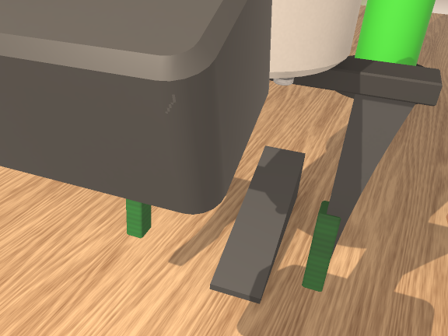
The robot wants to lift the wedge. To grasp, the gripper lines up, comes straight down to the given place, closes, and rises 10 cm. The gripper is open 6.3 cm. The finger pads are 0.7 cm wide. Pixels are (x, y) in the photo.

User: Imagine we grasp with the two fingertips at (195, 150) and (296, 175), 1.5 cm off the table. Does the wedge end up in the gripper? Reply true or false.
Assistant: false
